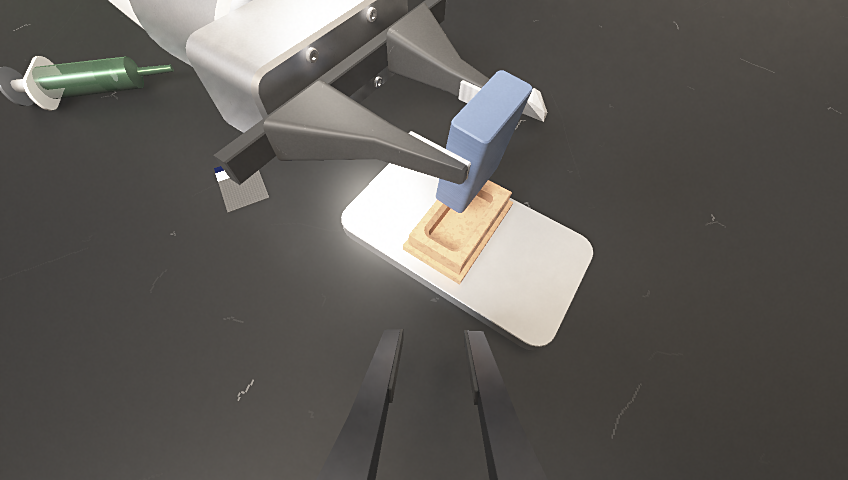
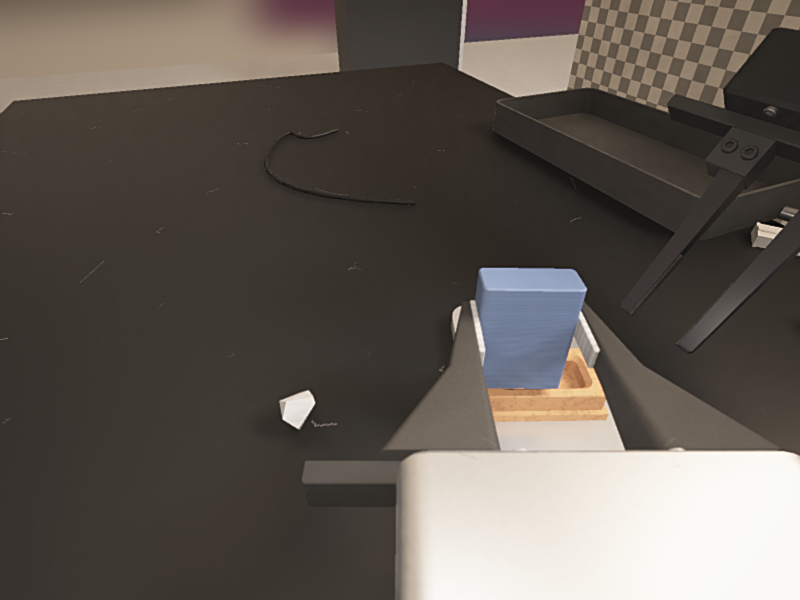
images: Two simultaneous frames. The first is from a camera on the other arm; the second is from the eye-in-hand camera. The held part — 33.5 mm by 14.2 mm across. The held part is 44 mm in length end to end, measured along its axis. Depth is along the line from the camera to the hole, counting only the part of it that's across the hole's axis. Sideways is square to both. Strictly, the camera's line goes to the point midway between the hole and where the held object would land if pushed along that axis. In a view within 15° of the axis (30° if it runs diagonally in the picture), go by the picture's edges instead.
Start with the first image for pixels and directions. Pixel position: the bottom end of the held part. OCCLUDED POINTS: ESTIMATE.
(467, 181)
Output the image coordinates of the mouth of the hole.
(462, 212)
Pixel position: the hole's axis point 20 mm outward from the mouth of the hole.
(469, 182)
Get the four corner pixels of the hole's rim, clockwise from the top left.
(467, 179), (496, 194), (457, 249), (426, 231)
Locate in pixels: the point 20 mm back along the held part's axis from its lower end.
(477, 151)
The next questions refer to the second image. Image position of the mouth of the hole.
(540, 370)
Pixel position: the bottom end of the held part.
(511, 376)
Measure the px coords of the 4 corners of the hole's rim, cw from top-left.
(494, 358), (576, 356), (588, 384), (500, 385)
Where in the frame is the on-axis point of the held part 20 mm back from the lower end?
(519, 335)
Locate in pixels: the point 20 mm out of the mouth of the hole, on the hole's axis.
(550, 334)
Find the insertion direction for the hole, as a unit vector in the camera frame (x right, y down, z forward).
[0.01, 0.78, 0.62]
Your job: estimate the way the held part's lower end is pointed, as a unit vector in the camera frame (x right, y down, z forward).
[-0.01, 0.83, 0.56]
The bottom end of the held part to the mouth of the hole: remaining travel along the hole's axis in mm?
3.6 mm
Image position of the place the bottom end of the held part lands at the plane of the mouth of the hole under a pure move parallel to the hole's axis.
(510, 382)
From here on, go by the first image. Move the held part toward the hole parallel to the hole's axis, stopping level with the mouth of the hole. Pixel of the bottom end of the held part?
(466, 186)
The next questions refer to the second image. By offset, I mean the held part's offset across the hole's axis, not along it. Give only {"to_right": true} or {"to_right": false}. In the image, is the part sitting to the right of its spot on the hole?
{"to_right": false}
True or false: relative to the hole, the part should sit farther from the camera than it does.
True
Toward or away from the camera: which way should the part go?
Away from the camera
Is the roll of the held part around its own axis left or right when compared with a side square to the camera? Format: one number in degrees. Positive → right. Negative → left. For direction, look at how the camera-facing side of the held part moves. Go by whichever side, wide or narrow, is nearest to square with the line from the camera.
19
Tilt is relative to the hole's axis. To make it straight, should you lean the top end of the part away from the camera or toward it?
toward
